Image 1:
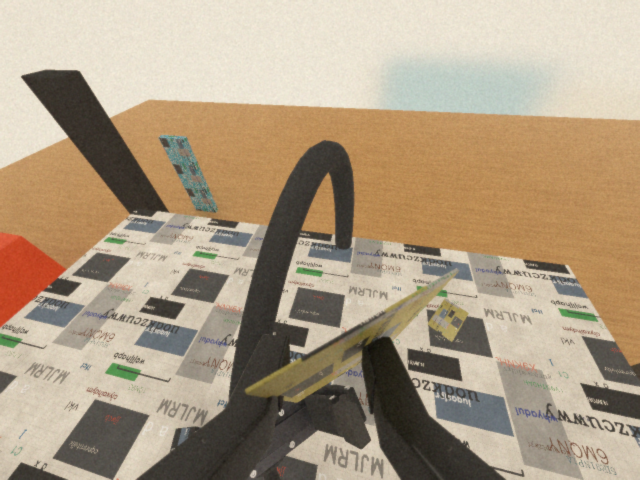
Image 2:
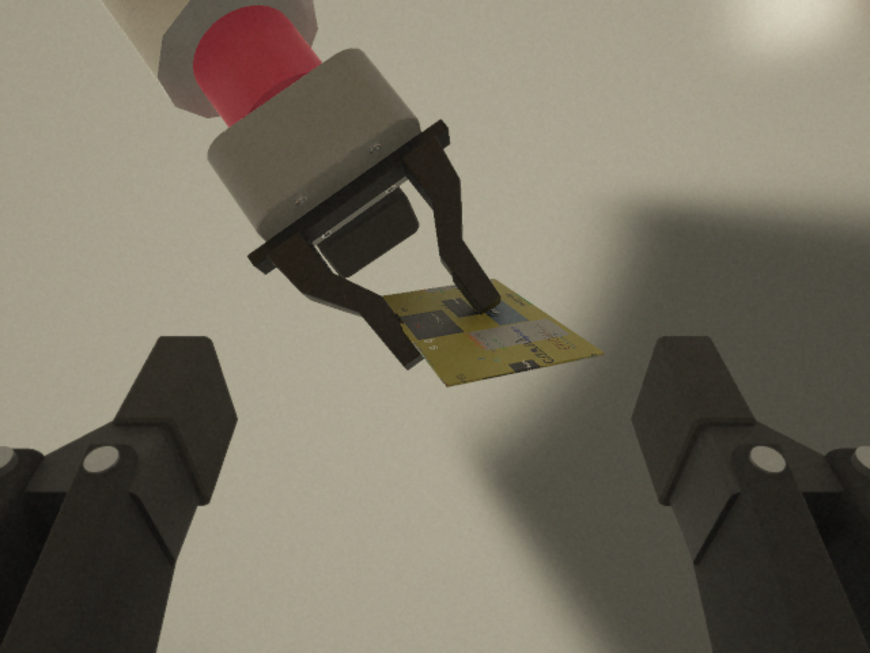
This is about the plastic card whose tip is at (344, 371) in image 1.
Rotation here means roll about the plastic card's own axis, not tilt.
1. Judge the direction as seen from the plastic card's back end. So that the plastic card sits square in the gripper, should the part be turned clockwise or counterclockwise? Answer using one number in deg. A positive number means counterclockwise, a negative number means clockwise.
-29.1
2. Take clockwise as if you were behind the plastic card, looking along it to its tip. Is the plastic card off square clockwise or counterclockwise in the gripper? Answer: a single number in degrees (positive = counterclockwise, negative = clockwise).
+29.1
